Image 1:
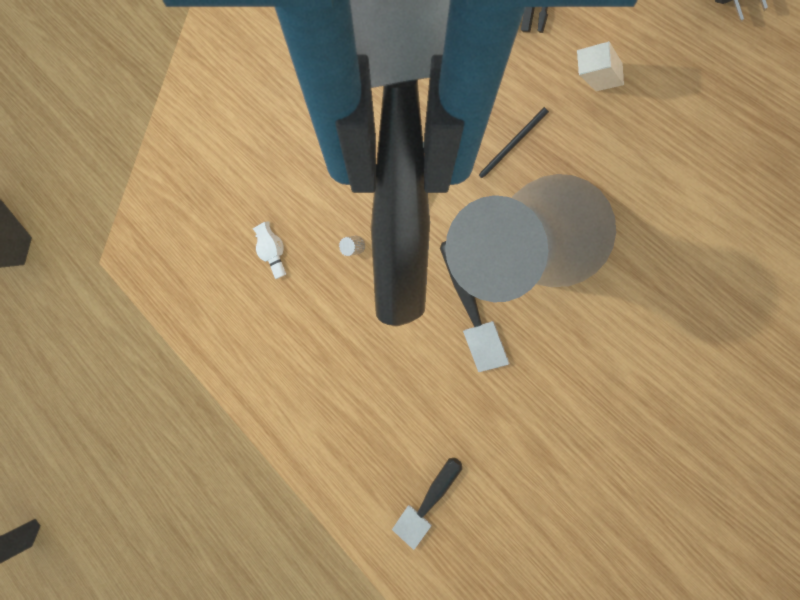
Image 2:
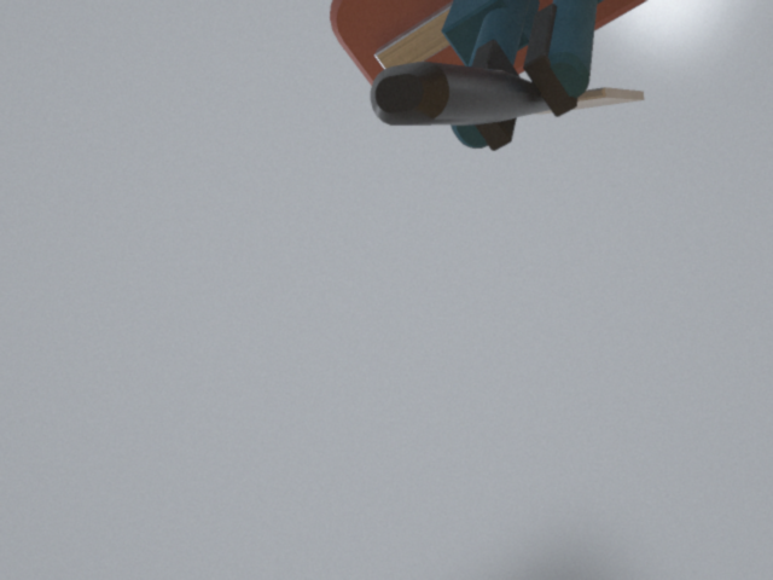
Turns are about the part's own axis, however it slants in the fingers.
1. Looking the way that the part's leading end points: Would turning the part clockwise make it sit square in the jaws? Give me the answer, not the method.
yes
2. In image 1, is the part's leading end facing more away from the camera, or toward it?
away
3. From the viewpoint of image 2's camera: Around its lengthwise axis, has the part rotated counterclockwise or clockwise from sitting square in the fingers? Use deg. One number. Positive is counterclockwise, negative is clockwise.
-19.9
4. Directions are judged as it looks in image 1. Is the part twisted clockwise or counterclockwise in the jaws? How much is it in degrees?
19.9° counterclockwise
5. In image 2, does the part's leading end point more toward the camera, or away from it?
toward
